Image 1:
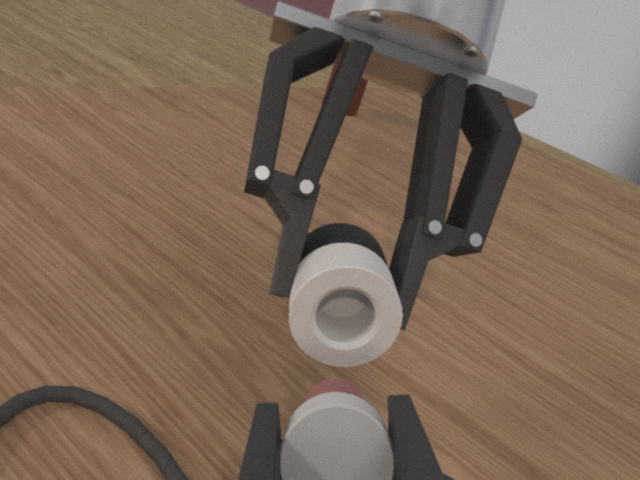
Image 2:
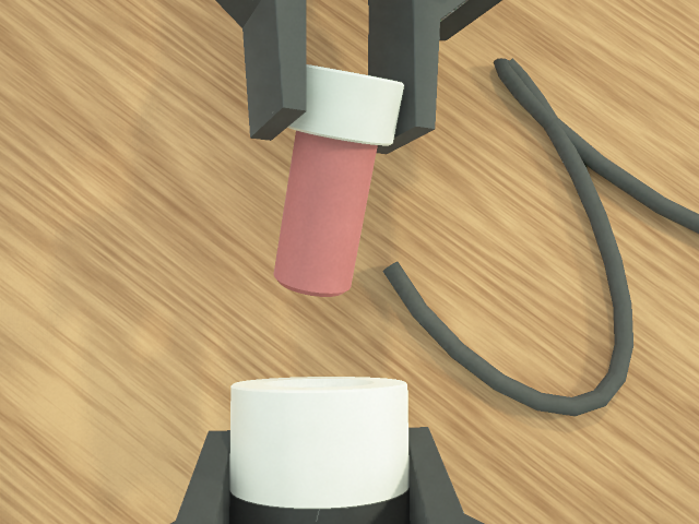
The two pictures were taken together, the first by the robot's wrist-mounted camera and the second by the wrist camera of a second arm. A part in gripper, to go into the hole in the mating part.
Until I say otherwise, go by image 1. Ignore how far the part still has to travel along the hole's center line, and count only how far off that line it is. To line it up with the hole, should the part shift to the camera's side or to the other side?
the camera's side

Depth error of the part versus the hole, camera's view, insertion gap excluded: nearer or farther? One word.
farther

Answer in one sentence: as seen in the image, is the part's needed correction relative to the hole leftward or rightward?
Its needed correction is rightward.

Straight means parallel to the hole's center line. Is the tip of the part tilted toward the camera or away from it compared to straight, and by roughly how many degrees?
Away from the camera, 23°

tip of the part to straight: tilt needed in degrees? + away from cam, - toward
-23°

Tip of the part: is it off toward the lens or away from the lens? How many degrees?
Away from the lens, 23°
